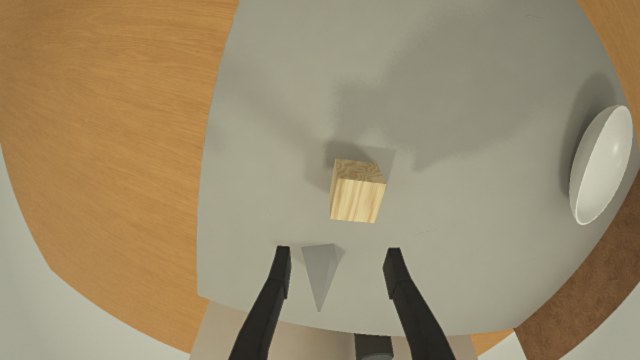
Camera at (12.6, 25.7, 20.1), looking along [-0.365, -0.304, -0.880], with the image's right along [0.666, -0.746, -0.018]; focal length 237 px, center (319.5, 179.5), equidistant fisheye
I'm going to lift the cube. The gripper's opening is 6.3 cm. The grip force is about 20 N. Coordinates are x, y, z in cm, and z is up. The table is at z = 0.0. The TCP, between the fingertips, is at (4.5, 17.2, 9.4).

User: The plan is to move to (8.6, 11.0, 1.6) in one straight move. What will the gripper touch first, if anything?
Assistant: The cube

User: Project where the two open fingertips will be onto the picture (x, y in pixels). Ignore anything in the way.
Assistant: (377, 205) and (435, 205)

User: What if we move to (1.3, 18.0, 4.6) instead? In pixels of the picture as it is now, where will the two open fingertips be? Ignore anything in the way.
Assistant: (267, 230) and (339, 233)

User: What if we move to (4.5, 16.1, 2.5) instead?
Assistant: (309, 207) and (377, 209)

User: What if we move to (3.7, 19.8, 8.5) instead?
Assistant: (254, 234) and (348, 238)
